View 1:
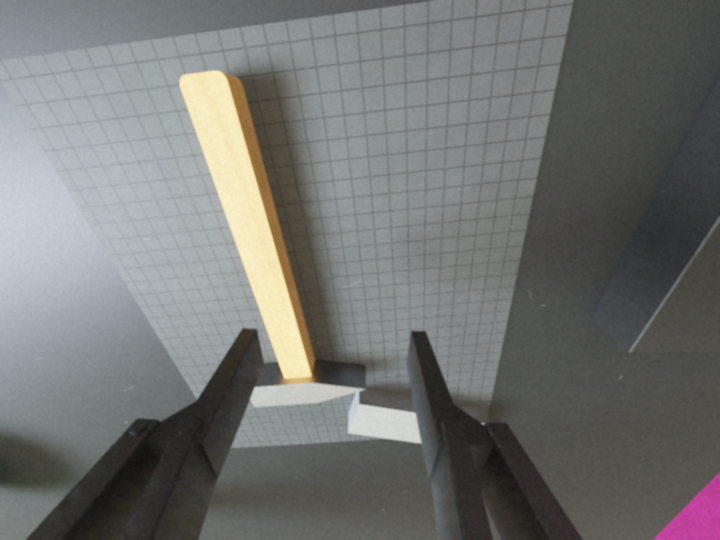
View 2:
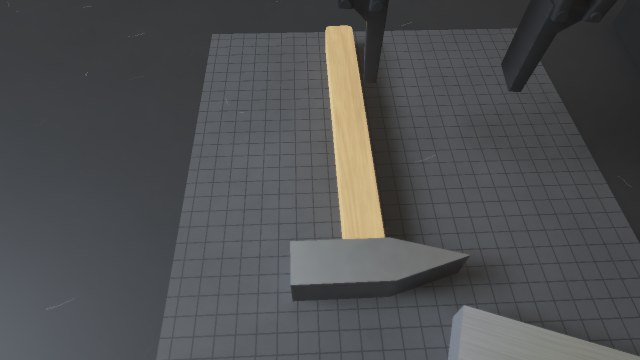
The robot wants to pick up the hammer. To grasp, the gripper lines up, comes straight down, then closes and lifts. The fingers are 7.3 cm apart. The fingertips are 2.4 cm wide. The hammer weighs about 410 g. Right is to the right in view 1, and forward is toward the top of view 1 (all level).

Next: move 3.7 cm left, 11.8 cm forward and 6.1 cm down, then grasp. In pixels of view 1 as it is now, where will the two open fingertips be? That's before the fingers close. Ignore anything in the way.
(180, 72) and (333, 76)

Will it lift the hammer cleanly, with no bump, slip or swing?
No

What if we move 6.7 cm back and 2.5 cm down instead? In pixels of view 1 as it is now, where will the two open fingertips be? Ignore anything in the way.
(289, 391) and (394, 392)

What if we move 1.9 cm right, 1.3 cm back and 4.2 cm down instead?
(313, 314) and (425, 316)
